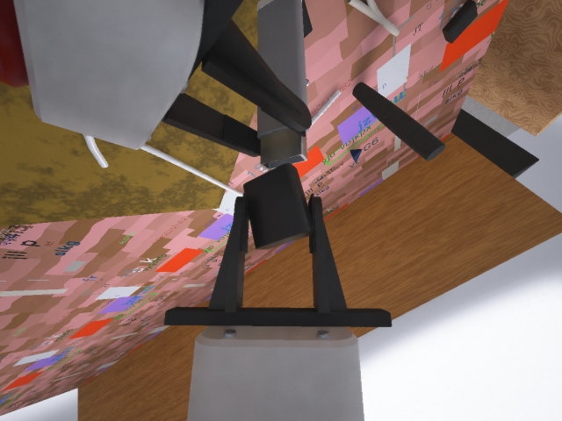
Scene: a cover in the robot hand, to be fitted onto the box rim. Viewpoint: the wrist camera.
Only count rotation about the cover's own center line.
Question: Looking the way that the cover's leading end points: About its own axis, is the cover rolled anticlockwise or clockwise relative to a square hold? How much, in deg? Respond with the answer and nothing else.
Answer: anticlockwise, 28°
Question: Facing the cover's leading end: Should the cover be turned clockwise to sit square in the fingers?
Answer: no
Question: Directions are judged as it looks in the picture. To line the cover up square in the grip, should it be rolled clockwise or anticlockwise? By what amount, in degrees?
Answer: clockwise, 28°
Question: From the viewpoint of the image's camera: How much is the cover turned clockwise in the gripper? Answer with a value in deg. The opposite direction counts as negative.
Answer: -28
